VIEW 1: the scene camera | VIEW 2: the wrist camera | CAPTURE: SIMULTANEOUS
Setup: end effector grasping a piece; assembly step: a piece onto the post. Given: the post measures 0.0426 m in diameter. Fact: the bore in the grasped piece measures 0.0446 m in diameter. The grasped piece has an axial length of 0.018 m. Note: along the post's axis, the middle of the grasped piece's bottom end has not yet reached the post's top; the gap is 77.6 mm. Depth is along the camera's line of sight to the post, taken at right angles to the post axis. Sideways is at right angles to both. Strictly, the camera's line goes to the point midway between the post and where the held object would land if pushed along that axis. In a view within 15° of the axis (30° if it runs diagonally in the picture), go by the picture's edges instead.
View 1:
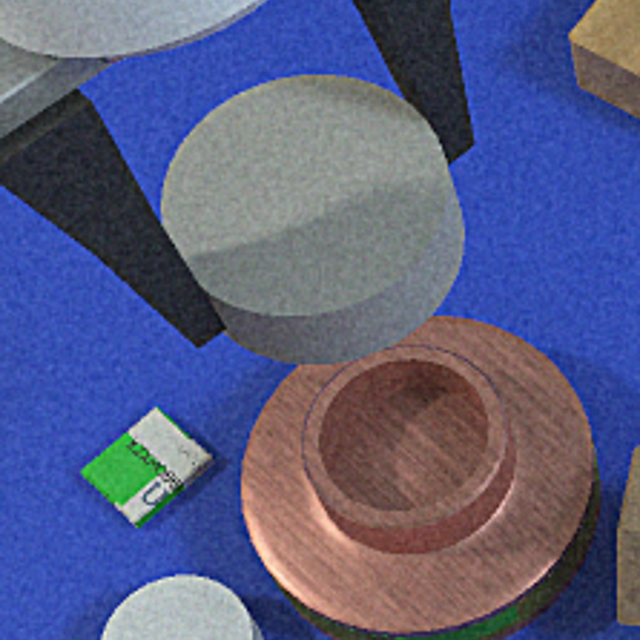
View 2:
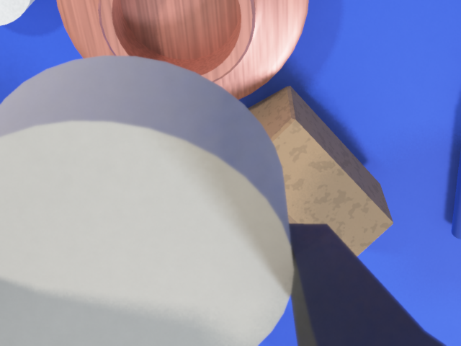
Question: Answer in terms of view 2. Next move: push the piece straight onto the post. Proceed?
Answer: Yes. It's lined up and straight, so slide it straight on.
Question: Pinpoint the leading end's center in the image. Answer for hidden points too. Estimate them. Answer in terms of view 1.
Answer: (327, 245)
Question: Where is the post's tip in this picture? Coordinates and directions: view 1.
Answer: (404, 434)
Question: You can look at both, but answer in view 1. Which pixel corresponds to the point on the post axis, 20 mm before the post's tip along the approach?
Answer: (386, 391)
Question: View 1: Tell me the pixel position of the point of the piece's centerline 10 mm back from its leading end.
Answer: (315, 215)
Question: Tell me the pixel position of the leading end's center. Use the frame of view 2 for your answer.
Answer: (134, 195)
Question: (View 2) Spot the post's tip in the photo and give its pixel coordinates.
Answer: (176, 19)
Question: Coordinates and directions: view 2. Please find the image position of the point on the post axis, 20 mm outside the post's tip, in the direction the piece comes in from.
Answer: (169, 49)
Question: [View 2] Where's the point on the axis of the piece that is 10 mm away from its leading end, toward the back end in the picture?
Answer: (123, 238)
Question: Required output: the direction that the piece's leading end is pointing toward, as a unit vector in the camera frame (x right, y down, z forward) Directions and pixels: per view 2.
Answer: [0.01, -0.57, 0.82]
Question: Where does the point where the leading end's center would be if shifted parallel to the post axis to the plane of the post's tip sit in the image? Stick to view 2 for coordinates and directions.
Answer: (178, 20)
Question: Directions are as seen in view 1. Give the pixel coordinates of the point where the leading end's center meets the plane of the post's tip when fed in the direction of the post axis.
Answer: (405, 433)
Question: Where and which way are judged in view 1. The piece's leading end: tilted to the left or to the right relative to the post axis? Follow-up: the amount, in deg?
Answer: 0°
